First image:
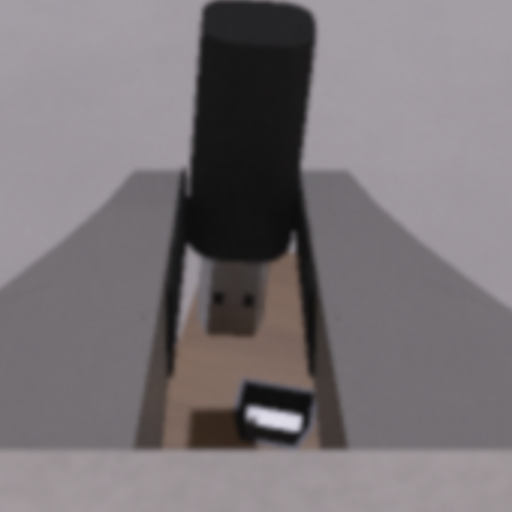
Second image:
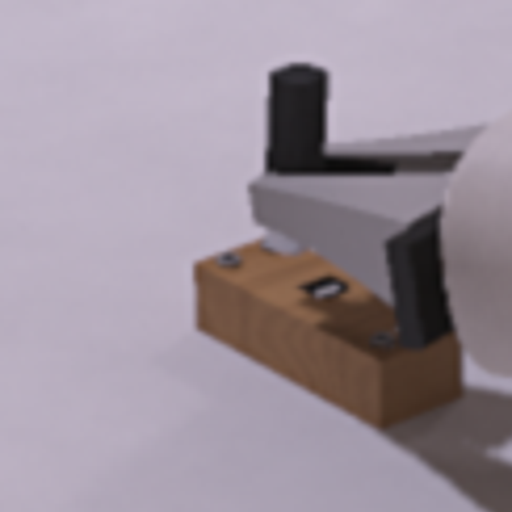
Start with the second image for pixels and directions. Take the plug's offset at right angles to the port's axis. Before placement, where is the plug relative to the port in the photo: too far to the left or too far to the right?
It's too far to the left.
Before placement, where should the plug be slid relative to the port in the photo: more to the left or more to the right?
It should be slid more to the right.
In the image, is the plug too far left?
Yes
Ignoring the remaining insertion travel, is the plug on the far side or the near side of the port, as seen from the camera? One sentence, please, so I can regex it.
It is on the near side.
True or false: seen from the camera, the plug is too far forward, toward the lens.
True
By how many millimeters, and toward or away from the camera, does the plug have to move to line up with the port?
1.1 mm away from the camera.
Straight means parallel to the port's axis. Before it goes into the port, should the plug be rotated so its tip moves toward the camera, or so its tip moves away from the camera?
It should be rotated so its tip moves away from the camera.
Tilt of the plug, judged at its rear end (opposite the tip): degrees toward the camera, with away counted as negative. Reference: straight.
-2°
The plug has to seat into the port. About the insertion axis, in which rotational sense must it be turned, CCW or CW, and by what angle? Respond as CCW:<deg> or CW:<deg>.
CW:11
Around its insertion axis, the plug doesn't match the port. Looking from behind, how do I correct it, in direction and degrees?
Clockwise by 11°
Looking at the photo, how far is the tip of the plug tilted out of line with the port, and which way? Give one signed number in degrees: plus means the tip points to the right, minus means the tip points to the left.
-3°
